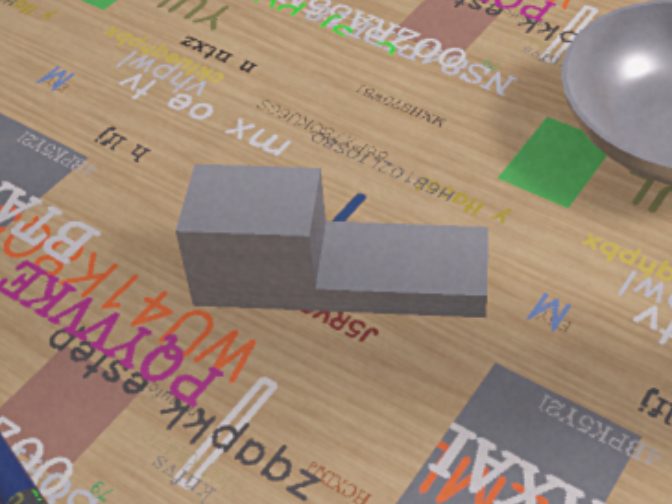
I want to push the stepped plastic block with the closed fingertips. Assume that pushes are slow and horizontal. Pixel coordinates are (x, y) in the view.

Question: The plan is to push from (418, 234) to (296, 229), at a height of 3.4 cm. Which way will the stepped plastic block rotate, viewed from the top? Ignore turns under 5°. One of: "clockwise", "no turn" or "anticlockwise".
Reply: no turn
